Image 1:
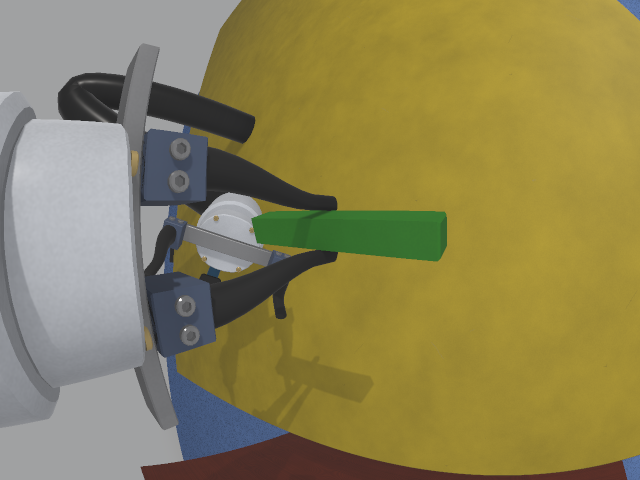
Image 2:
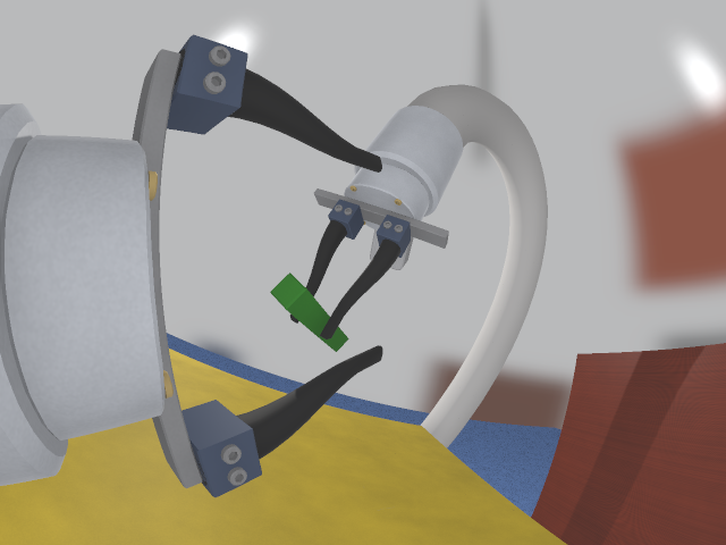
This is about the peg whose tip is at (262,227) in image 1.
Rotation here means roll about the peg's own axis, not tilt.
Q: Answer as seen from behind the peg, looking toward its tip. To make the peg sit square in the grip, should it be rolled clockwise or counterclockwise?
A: clockwise
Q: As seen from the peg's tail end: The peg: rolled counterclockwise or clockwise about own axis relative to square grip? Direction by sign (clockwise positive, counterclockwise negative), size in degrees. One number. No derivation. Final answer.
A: -15
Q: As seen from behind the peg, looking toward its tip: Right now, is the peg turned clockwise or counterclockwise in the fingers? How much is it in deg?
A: 15° counterclockwise
